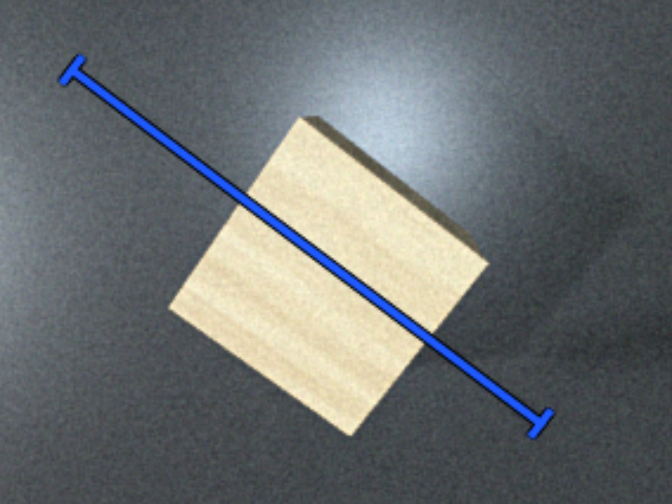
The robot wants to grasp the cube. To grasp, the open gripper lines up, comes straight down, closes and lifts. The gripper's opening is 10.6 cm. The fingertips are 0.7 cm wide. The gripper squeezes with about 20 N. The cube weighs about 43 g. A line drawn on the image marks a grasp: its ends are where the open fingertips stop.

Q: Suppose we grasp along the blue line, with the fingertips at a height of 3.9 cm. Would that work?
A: Yes.
